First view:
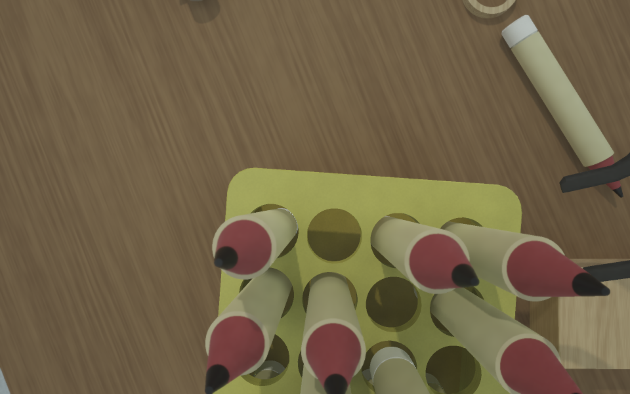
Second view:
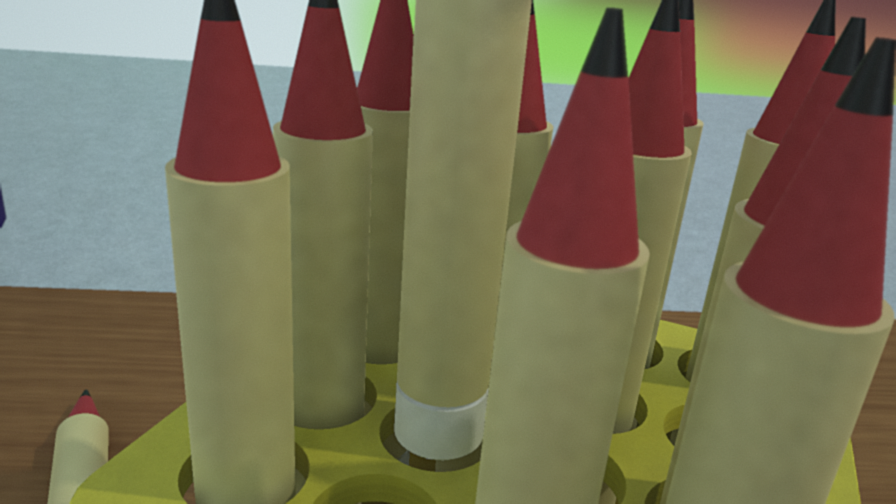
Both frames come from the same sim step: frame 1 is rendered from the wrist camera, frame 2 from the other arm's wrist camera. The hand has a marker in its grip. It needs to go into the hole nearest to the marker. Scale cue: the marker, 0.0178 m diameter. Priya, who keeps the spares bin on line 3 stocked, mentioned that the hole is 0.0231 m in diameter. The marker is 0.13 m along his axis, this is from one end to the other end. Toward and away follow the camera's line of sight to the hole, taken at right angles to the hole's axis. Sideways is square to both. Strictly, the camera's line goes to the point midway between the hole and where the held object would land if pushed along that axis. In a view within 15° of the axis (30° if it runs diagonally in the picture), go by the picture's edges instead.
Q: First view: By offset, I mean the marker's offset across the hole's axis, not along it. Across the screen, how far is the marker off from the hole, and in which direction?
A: 0.9 mm to the right
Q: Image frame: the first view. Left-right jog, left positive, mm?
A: 0.9 mm
